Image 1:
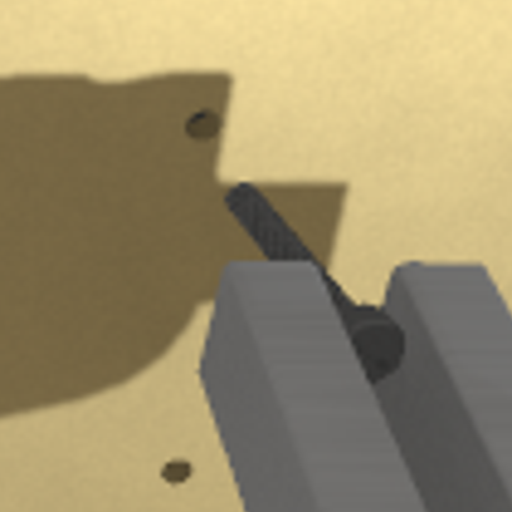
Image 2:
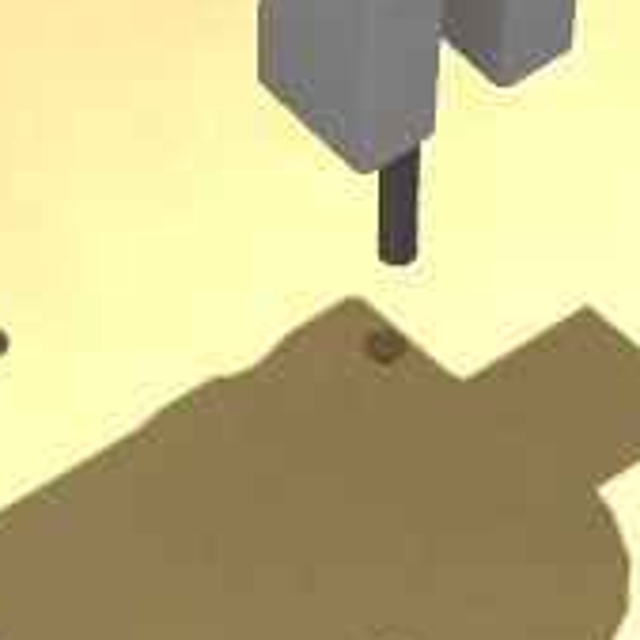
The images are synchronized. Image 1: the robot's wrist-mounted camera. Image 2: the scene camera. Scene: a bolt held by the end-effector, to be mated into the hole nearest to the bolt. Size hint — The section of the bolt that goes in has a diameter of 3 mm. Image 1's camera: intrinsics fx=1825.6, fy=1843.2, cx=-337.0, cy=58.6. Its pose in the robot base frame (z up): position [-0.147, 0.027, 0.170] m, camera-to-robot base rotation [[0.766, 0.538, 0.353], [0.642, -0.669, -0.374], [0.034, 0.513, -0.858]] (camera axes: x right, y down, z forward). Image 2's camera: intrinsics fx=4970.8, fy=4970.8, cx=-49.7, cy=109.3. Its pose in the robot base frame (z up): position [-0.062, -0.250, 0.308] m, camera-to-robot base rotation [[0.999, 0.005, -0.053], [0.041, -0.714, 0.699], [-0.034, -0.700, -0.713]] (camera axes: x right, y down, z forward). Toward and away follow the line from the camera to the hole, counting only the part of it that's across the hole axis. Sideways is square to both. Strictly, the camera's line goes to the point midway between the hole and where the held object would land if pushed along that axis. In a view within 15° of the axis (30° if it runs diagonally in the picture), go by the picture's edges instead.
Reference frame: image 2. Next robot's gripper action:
Swing the bolt's back end 8° toward the camera, pivoting on its tip. Move the bolt 1 mm left. Then slide it straight in.
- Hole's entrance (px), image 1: (203, 126)
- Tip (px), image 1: (241, 196)
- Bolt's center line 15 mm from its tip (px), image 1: (318, 291)
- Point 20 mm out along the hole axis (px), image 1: (276, 264)
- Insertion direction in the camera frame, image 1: [-0.03, -0.51, 0.86]
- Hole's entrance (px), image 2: (384, 346)
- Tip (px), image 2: (397, 255)
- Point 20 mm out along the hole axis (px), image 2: (392, 157)
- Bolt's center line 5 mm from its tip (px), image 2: (398, 200)
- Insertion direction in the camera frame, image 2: [0.03, 0.70, 0.71]
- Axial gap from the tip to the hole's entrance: 10 mm
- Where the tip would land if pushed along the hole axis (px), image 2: (393, 348)
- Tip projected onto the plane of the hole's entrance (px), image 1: (206, 131)
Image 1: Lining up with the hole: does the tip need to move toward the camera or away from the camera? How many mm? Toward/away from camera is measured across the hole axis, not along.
1 mm toward
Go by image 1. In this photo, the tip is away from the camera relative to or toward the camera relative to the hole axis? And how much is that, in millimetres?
1 mm away
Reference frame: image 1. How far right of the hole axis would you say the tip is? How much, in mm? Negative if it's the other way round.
0
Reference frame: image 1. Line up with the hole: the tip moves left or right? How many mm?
0 mm
